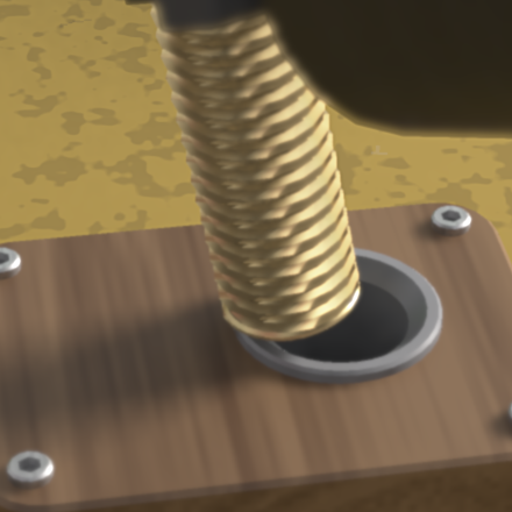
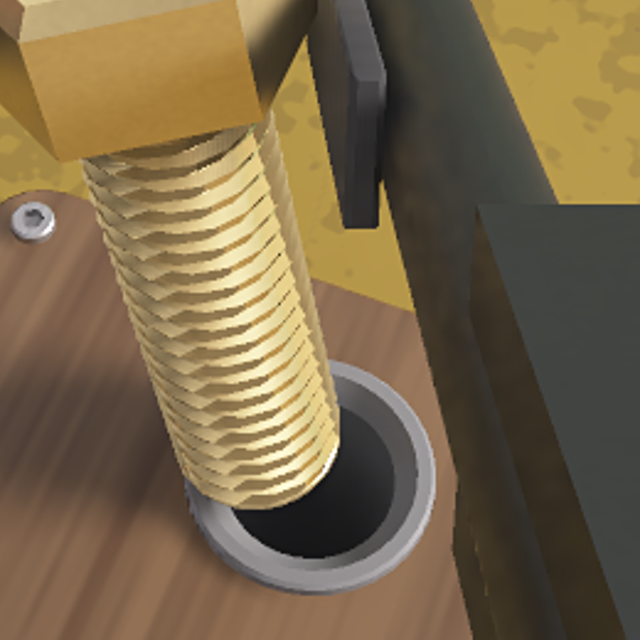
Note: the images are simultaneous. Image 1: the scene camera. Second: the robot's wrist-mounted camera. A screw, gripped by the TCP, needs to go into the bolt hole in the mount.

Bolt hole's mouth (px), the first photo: [337, 306]
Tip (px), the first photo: [292, 299]
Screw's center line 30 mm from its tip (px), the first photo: [243, 73]
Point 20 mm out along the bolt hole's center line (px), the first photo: [342, 158]
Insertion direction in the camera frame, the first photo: [-0.04, 0.80, 0.59]
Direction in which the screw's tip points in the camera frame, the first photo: [0.15, 0.79, 0.59]
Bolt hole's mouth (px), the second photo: [309, 467]
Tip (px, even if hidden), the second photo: [259, 439]
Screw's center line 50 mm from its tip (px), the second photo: [159, 79]
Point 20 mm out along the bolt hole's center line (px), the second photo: [316, 361]
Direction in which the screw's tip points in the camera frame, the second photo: [0.19, 0.72, 0.67]
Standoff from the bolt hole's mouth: 1.5 mm
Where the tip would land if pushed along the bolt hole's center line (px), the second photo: [259, 446]
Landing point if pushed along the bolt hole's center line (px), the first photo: [292, 310]

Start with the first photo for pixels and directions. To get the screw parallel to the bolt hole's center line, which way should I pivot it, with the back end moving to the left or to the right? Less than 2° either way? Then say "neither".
Right

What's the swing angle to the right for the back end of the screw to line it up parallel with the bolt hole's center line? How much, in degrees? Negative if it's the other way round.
11

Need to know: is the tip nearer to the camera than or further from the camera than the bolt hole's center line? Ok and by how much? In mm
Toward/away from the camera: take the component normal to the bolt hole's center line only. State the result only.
Nearer, 0.9 mm

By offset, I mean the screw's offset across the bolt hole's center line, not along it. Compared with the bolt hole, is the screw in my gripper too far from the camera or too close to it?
It's too close to the camera.

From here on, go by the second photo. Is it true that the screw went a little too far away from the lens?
Yes

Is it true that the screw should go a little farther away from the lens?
No
